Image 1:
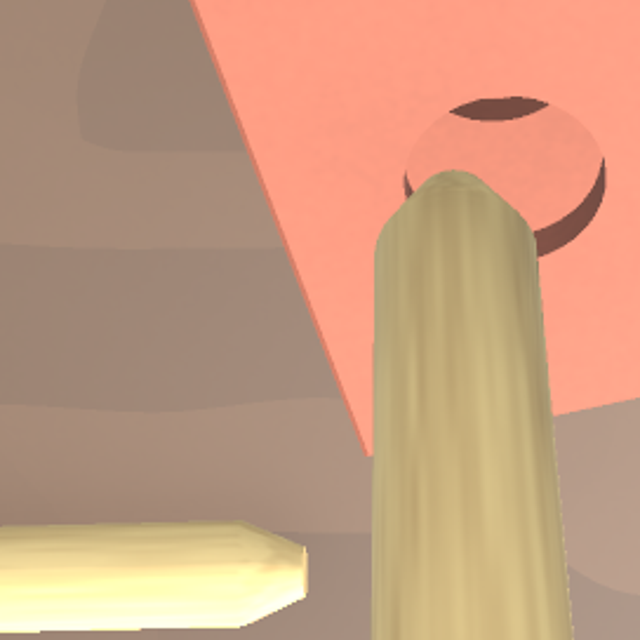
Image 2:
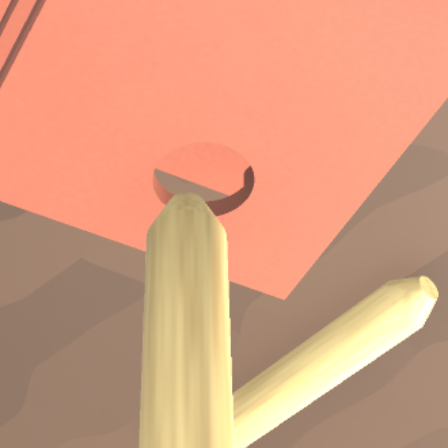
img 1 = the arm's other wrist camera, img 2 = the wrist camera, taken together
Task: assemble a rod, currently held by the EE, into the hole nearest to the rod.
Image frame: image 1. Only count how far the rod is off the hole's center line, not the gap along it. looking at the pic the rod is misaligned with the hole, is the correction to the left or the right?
to the right
